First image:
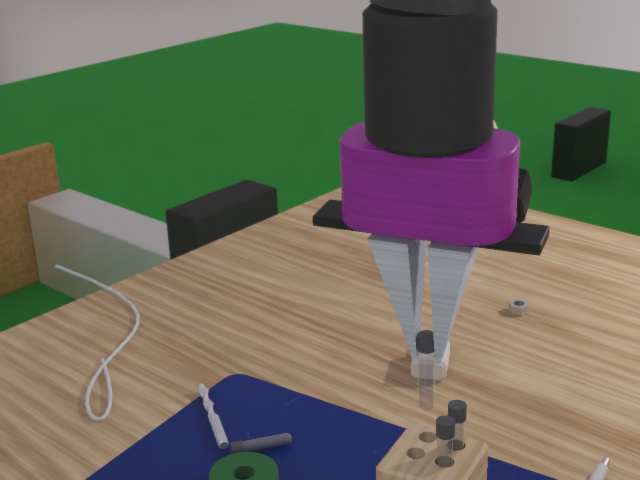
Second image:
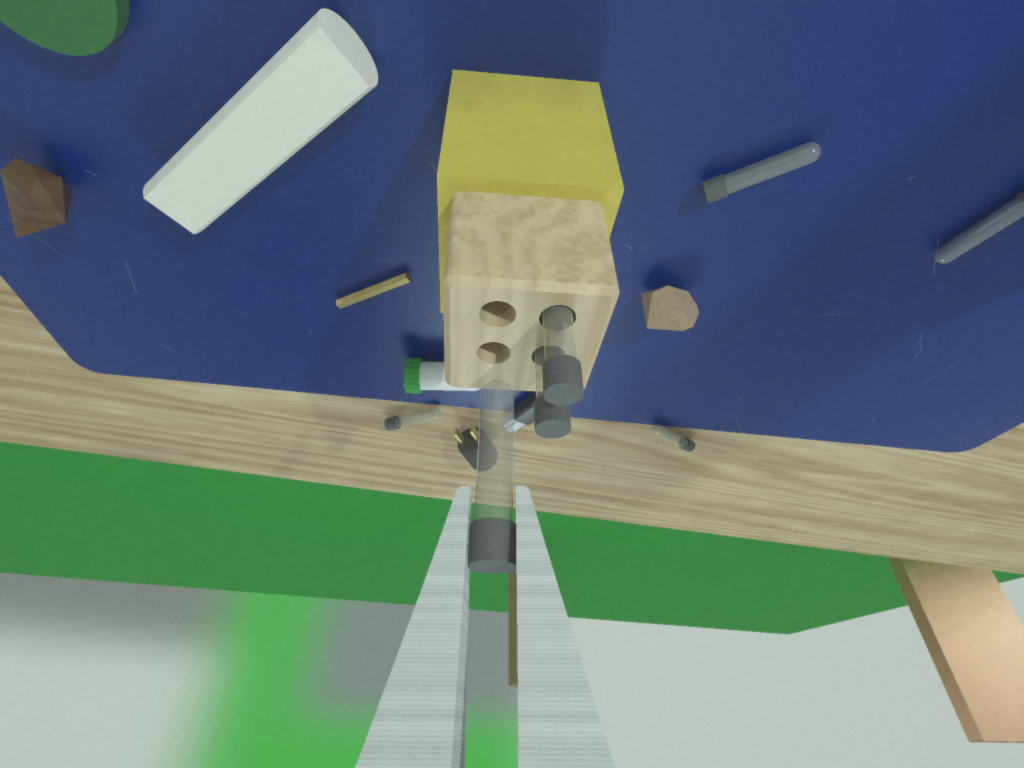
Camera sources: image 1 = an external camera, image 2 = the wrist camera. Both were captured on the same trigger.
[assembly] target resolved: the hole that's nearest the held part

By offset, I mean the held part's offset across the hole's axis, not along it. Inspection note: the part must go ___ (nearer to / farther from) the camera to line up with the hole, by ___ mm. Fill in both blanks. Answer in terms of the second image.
Nearer to, 3.8 mm

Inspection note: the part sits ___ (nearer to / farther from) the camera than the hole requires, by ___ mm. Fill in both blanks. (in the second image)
Farther from, 3.8 mm
